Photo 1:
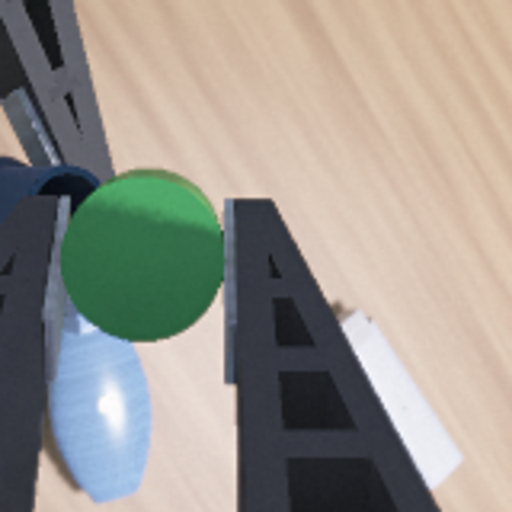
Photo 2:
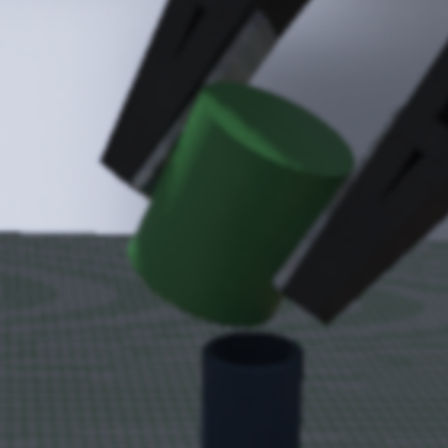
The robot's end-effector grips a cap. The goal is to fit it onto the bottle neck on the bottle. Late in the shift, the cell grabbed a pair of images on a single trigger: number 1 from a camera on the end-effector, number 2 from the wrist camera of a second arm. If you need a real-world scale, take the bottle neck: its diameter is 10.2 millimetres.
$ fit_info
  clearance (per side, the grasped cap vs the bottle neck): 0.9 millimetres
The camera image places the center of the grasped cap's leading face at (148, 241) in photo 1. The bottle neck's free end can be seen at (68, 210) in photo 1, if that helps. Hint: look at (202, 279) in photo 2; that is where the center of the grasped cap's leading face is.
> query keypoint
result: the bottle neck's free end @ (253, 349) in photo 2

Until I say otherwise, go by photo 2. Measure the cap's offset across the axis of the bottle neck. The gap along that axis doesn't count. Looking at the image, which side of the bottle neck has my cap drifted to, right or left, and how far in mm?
Left, 5 mm
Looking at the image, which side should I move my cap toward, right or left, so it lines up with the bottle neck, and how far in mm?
Right, 5 mm
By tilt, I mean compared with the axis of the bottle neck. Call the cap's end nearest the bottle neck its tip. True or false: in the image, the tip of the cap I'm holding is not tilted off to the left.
False
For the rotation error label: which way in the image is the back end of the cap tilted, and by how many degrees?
Right, 23°
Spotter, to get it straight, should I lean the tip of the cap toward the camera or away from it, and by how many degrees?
Toward the camera, 9°
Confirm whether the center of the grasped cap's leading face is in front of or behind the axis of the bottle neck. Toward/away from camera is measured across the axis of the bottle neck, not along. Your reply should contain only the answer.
behind
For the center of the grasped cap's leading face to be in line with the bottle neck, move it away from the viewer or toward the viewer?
toward
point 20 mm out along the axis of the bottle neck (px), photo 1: (135, 213)
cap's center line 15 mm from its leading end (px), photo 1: (143, 255)
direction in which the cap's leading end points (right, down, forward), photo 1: [0.01, 0.05, 1.00]
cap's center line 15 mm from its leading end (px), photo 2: (264, 157)
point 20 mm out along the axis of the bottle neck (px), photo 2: (258, 154)
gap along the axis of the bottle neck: 5 mm
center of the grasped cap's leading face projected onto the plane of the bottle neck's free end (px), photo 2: (201, 323)
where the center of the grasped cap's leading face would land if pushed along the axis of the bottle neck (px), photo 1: (132, 240)
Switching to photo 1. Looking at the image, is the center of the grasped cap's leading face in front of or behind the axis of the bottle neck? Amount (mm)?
behind, 8 mm
